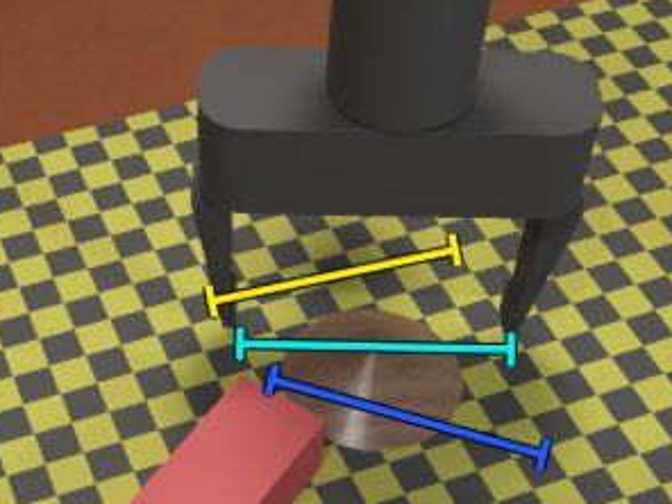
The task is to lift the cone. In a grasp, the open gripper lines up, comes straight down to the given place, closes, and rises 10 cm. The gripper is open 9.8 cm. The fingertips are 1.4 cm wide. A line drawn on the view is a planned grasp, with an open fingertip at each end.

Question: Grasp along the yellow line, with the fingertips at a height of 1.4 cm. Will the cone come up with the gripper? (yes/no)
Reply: no
